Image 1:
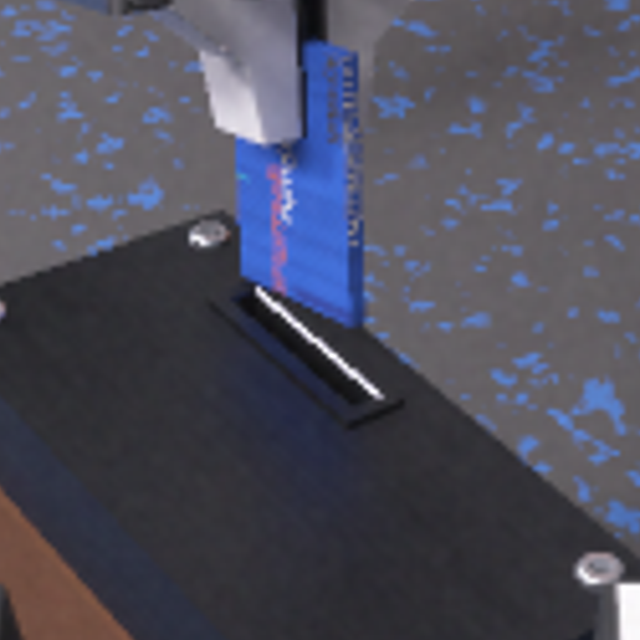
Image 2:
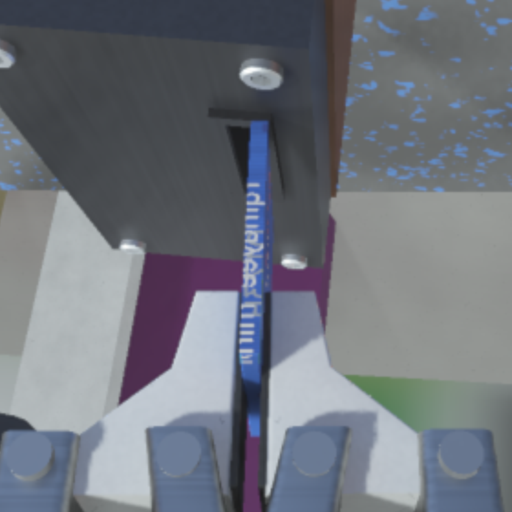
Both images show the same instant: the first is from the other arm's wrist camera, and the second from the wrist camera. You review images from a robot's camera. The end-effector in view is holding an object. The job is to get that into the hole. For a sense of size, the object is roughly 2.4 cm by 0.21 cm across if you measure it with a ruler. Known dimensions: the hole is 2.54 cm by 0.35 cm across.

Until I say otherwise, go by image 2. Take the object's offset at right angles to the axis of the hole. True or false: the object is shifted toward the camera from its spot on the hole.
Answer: True

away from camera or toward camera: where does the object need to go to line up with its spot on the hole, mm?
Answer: away from camera, 4 mm

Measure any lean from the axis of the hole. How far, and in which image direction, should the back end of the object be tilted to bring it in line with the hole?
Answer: 4° to the left

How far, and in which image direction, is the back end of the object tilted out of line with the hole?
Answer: 4° to the right

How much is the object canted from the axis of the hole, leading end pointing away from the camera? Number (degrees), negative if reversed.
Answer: 15

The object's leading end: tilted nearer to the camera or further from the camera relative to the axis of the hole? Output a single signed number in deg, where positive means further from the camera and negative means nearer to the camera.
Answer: 15
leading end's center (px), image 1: [301, 299]
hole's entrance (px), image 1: [302, 345]
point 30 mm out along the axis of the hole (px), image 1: [306, 125]
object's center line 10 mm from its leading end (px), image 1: [298, 219]
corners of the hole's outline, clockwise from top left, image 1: [232, 298], [256, 290], [377, 394], [352, 404]
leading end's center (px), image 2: [263, 176]
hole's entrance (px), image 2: [250, 164]
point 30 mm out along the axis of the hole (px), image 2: [220, 376]
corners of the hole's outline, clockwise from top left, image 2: [227, 126], [254, 128], [268, 196], [246, 194]
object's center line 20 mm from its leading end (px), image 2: [258, 307]
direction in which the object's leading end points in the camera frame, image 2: [-0.01, -0.80, 0.59]
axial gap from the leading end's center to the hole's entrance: 3 mm
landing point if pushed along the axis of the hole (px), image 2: [266, 154]
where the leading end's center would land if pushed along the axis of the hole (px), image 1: [301, 321]

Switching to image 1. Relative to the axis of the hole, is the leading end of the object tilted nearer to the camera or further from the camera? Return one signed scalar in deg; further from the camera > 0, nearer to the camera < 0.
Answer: -16

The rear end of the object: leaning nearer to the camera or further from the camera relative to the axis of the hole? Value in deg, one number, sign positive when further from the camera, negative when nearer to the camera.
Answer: 16
